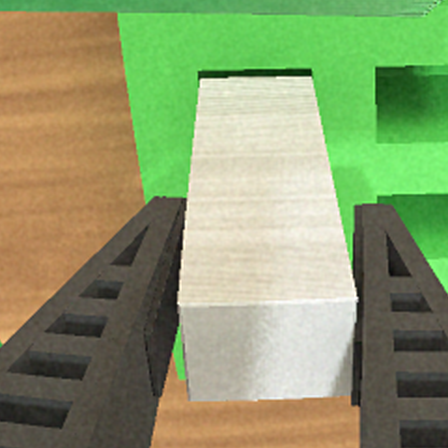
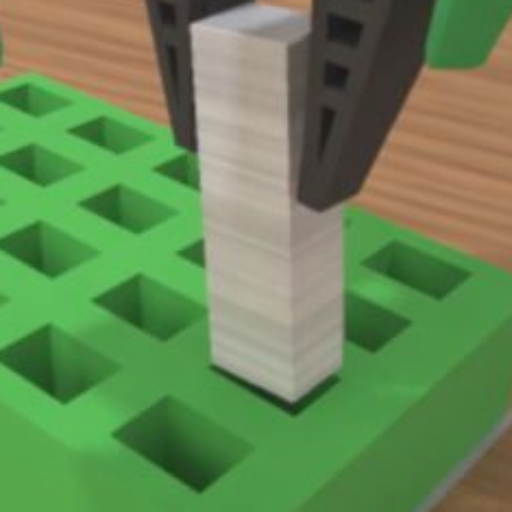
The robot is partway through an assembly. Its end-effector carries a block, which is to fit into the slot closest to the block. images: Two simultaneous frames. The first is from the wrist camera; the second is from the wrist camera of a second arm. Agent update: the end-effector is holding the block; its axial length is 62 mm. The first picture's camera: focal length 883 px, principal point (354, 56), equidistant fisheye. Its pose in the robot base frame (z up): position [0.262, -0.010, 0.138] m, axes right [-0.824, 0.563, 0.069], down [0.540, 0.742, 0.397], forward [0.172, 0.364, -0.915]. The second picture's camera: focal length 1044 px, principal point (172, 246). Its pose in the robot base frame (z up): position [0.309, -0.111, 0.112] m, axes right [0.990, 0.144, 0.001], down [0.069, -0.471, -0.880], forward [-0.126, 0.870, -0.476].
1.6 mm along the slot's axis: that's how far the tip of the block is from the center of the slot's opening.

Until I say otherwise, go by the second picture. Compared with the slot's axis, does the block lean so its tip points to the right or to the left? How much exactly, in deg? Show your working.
Tip at (276, 365)
50 mm back along its center line: (269, 95)
If it were straight, that would be at (311, 100)
The difference has a component of 43.3 px to the left
At about 6.64 px/mm, that's 43.3 / 6.64 = 6.5 mm
Its tail end leans asin(6.5 / 50) = 7° that way, so its tip points to the right
So: right, 7°
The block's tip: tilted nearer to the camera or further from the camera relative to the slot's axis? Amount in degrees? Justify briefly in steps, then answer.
If it were straight, the block would be seen about 53° from end-on
It's seen about 55° from end-on
Its tail end leans 55 - 53 = 2° further from the camera, so its tip points nearer to the camera
So: nearer, 2°
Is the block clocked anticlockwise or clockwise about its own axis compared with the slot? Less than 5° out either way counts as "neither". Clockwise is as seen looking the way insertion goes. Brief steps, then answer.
Across its tip, its midline runs from (237, 347) to (318, 384)
Matched to the slot, that would run from (235, 348) to (320, 383)
So it's rolled about 3° clockwise
So: neither
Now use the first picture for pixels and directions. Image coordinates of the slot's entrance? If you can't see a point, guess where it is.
(257, 108)
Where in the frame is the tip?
(256, 114)
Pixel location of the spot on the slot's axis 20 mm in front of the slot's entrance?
(243, 170)
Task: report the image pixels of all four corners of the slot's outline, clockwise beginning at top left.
(197, 70), (312, 67), (316, 145), (205, 147)
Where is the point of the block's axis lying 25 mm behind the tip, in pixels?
(260, 187)
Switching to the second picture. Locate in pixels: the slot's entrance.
(274, 373)
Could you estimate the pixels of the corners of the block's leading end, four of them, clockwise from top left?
(212, 364), (261, 330), (342, 366), (293, 403)
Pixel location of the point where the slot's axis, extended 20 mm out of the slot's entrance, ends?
(287, 277)
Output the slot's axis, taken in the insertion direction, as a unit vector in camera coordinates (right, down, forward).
[-0.05, 0.85, 0.52]
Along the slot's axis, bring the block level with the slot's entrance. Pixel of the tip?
(275, 372)
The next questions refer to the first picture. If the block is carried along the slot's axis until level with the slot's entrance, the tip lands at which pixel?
(257, 110)
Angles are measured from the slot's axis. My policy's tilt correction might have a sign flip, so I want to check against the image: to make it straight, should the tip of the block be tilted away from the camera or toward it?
The tip should be tilted toward the camera.
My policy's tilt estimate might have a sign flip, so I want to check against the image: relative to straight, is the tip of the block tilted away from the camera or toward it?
The tip is tilted away from the camera.
